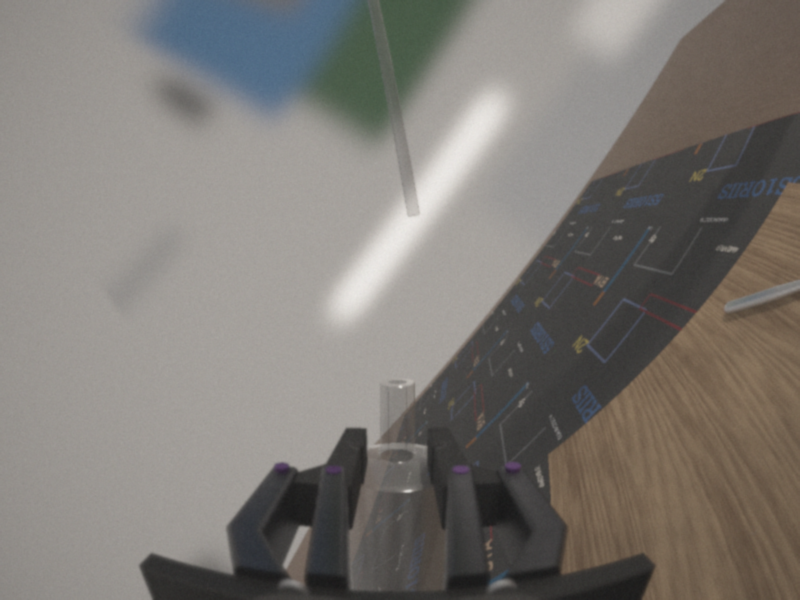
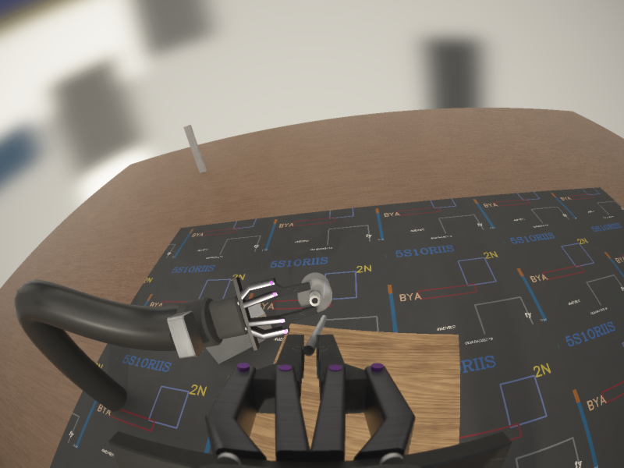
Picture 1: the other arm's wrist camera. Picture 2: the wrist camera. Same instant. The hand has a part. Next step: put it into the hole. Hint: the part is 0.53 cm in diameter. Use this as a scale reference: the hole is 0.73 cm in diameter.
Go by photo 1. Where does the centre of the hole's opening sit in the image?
(397, 382)
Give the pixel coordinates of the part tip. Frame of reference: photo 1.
(413, 215)
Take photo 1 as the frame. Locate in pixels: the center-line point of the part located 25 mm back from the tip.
(403, 157)
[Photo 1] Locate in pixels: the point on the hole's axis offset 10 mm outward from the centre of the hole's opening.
(397, 356)
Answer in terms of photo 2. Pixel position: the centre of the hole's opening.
(314, 300)
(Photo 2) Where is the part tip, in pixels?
(324, 317)
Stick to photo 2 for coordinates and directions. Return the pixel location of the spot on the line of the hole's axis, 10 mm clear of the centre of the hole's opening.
(314, 302)
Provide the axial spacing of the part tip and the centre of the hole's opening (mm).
65.3 mm
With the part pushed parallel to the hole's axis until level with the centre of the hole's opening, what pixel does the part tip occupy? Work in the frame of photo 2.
(322, 304)
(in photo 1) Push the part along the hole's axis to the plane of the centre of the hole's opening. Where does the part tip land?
(413, 377)
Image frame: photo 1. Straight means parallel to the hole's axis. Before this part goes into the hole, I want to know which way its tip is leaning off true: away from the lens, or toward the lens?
Away from the lens
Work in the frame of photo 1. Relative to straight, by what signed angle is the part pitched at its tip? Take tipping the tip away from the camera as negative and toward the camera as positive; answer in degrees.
-2°
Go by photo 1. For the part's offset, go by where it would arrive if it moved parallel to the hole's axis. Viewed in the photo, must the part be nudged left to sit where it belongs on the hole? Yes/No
Yes
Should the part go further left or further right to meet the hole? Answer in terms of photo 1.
left
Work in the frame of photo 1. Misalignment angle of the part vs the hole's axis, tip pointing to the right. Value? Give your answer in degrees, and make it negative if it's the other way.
9
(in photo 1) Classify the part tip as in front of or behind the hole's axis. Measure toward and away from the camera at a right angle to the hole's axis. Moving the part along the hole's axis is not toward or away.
Behind
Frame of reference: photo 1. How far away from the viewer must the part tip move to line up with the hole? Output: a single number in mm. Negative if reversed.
-8.2
